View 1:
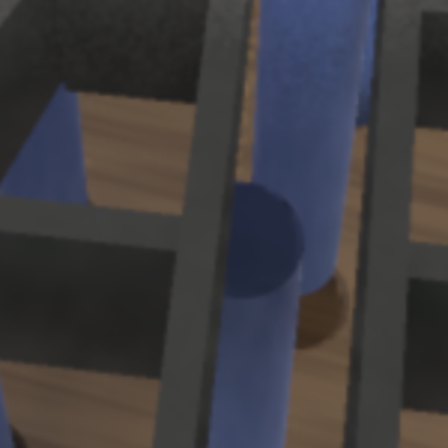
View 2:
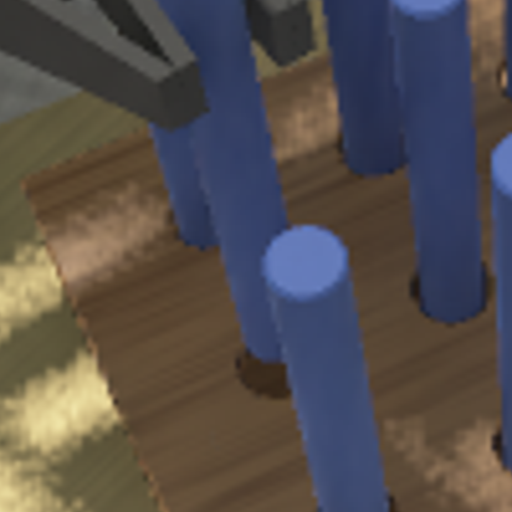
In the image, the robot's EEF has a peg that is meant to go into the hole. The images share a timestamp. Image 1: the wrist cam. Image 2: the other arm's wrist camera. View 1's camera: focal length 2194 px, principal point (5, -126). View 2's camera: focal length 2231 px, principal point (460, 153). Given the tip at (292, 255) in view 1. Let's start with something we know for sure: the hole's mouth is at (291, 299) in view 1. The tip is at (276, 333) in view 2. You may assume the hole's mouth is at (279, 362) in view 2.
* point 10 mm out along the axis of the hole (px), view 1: (297, 241)
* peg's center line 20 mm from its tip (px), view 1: (304, 120)
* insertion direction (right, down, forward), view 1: [0.07, 0.55, 0.83]
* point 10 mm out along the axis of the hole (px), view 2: (267, 313)
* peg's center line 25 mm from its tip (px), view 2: (245, 197)
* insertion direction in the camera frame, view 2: [0.03, 0.52, 0.86]
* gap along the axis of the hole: 6.5 mm
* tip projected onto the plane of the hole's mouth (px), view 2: (284, 364)
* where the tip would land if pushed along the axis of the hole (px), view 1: (289, 292)
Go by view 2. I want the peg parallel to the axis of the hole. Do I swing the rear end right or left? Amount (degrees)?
0.1 degrees left
